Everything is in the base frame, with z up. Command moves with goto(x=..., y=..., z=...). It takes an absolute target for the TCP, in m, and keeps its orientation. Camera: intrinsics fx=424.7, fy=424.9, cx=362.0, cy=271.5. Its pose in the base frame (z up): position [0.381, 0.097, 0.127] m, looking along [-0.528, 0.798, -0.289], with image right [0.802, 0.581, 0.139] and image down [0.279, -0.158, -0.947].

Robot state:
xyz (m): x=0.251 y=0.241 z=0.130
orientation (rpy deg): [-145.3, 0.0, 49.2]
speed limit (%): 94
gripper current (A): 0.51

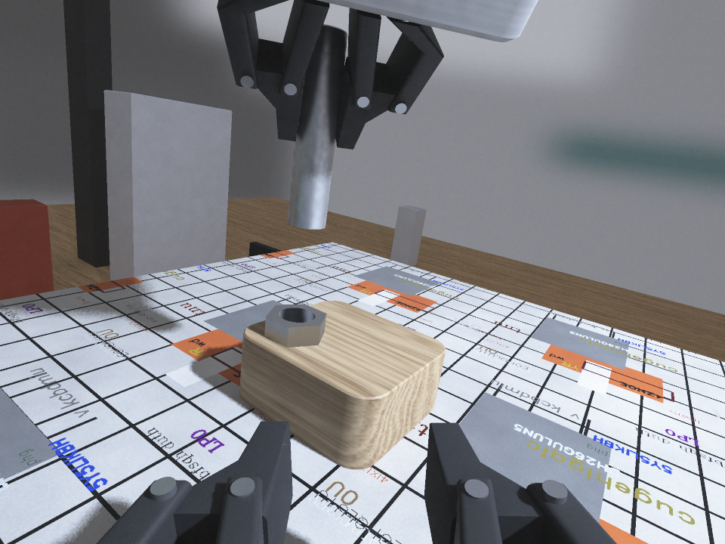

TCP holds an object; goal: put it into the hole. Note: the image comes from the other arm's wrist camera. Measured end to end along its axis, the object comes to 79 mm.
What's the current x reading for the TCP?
0.251 m
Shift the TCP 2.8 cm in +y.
goto(x=0.251, y=0.269, z=0.130)
